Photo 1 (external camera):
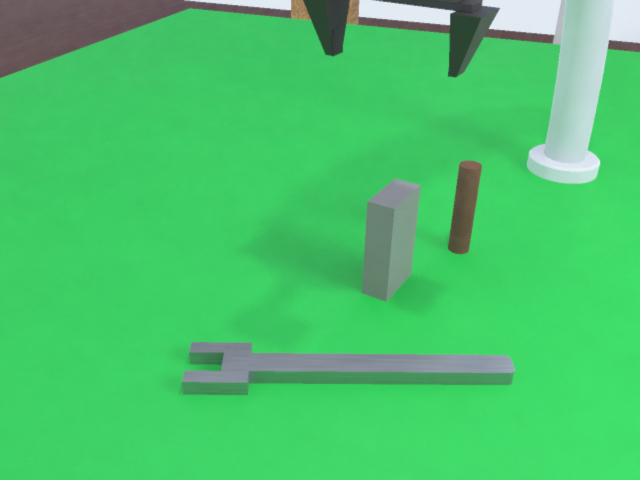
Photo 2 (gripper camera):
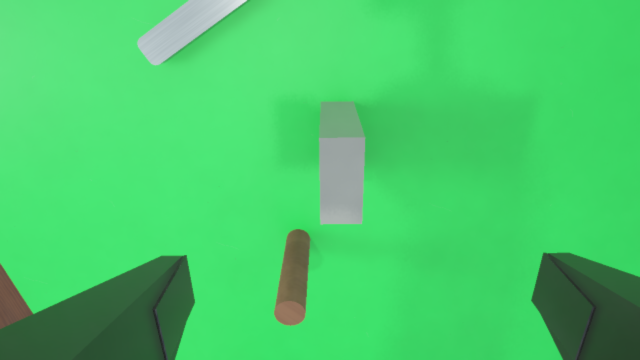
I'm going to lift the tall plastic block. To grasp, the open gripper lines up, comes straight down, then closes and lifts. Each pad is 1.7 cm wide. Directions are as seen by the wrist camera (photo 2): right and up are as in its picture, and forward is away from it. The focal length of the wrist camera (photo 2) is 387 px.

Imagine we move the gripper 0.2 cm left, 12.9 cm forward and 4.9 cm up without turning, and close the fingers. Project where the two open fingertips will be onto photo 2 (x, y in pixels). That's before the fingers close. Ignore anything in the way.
(257, 146) and (416, 144)

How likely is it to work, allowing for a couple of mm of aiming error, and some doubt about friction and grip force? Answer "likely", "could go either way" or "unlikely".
likely

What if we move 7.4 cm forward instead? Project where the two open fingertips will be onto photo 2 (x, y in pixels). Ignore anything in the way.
(243, 239) and (448, 237)

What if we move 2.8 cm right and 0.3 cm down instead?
(289, 288) and (636, 286)
